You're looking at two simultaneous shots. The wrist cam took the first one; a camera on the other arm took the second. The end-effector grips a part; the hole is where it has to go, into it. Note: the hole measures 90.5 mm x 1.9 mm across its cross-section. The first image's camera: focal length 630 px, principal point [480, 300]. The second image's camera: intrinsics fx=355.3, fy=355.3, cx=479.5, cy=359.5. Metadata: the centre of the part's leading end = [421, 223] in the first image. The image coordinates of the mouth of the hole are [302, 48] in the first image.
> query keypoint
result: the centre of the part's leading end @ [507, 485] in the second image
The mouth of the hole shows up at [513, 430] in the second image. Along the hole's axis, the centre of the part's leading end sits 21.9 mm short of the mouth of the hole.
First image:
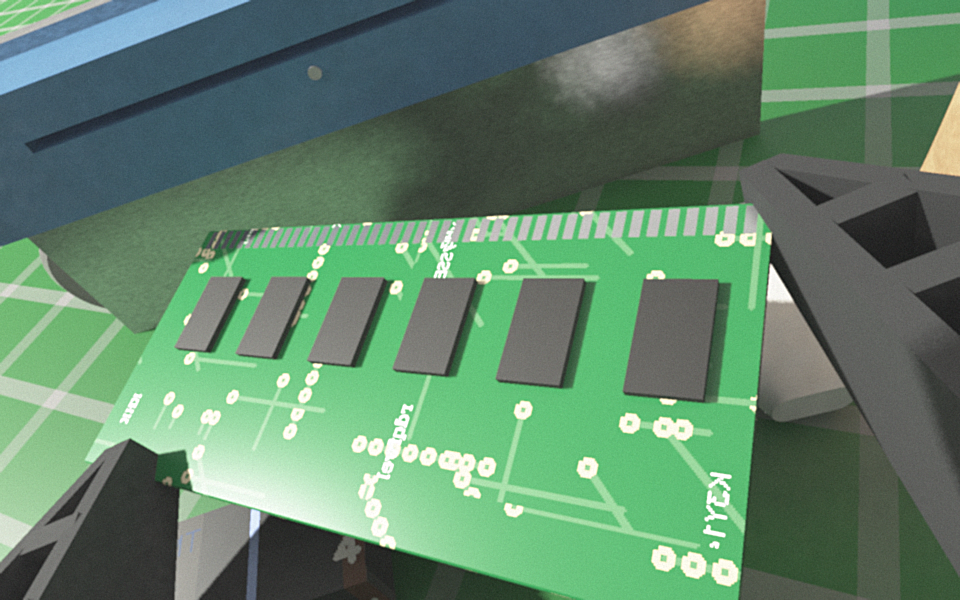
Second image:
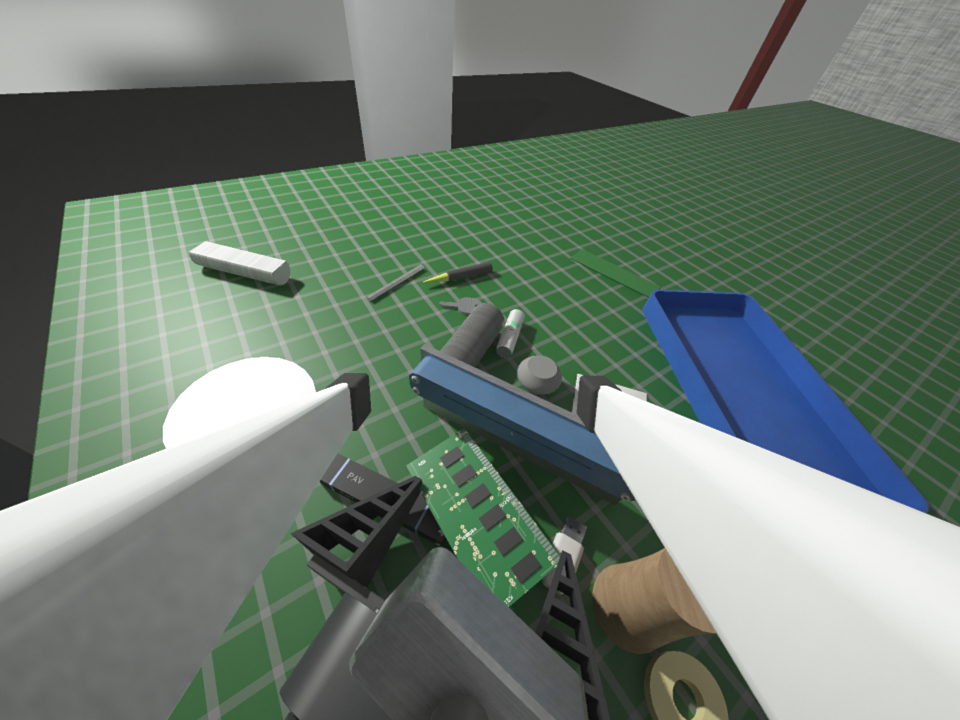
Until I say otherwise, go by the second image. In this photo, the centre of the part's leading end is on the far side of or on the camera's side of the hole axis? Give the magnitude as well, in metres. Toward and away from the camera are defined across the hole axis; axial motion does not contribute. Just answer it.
0.0188 m to the far side
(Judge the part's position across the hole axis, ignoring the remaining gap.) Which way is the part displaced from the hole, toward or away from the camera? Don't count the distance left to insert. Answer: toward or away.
away
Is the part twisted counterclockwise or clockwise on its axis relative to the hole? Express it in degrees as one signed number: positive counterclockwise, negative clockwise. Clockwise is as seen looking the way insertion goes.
9
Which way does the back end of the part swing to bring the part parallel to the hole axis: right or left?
Right
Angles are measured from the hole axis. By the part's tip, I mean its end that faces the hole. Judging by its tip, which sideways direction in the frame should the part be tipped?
Left
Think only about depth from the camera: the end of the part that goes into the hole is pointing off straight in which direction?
Toward the camera
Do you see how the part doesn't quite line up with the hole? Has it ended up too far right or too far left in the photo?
It's ended up too far right.
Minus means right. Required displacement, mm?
10.5 mm
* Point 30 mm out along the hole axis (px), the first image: [286, 166]
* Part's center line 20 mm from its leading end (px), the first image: [372, 351]
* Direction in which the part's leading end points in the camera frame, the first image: [0.27, -0.87, 0.42]
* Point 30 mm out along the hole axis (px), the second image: [489, 475]
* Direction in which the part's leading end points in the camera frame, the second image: [0.82, -0.49, 0.28]
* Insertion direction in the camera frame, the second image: [0.46, -0.64, 0.61]
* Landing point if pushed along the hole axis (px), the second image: [522, 454]
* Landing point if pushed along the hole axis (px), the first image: [411, 139]
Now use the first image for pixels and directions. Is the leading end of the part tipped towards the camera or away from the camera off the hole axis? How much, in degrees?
22 degrees towards
